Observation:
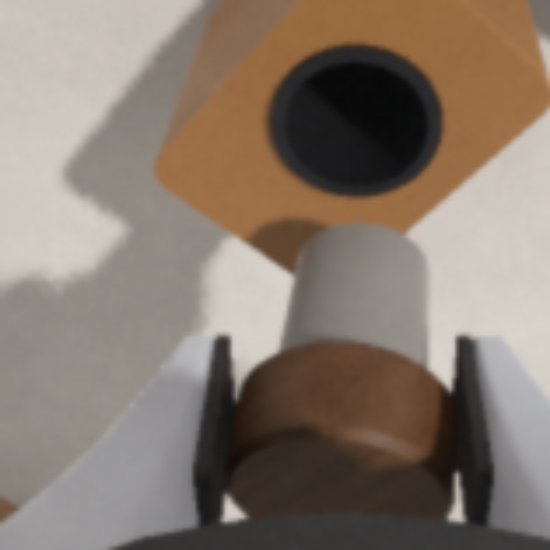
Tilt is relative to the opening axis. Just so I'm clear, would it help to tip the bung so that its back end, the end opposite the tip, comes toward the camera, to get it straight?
Yes
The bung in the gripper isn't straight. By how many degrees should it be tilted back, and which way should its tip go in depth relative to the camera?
9°, tip away from the camera
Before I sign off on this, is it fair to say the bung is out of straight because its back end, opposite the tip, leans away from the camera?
Yes
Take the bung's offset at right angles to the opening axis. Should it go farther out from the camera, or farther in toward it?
Farther in toward the camera, 14.6 mm.
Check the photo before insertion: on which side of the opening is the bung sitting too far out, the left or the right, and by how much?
The right, 2.0 mm
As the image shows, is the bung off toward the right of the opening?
Yes
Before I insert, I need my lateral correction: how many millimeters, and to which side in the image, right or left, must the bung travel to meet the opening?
2.0 mm, left
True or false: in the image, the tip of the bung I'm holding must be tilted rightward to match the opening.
False
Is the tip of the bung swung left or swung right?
It's swung right.
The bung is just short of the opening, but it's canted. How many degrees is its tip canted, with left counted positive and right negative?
-3°
